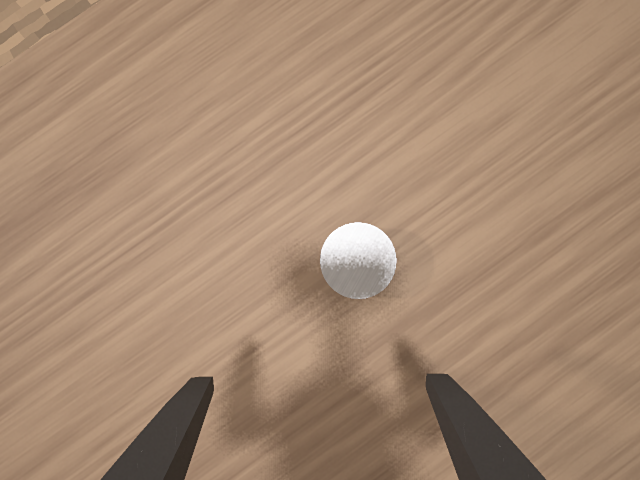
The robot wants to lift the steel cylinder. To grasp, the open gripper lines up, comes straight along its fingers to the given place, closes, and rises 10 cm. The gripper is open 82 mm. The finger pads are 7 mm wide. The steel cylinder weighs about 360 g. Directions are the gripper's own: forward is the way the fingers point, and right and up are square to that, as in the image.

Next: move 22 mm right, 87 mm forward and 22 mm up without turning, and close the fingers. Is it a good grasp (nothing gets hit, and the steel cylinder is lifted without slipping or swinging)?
Yes

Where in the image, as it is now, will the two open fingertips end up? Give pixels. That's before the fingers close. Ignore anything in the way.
(285, 254) and (425, 252)
